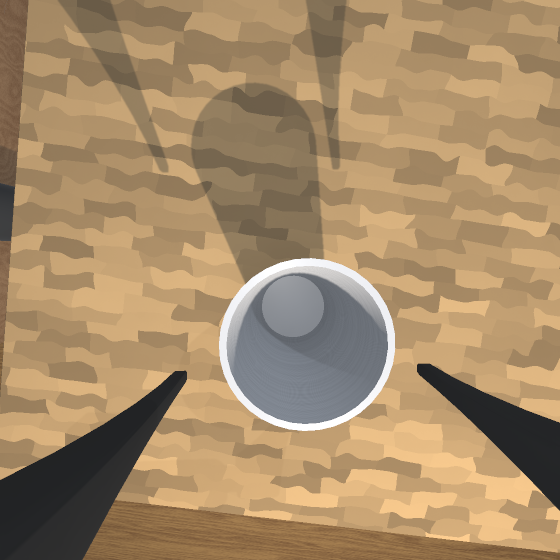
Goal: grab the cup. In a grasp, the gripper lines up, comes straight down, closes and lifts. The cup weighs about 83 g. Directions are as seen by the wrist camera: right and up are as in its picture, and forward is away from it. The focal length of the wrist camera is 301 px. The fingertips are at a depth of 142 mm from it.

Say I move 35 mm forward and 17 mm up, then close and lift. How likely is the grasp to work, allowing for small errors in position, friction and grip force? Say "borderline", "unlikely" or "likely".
likely

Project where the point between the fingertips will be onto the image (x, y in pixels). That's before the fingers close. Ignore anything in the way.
(298, 325)

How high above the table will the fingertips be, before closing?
74 mm

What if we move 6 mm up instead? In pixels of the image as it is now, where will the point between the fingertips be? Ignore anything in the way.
(303, 359)

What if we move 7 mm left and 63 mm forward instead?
(285, 343)

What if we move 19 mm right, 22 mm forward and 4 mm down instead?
(333, 366)

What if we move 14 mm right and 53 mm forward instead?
(317, 346)
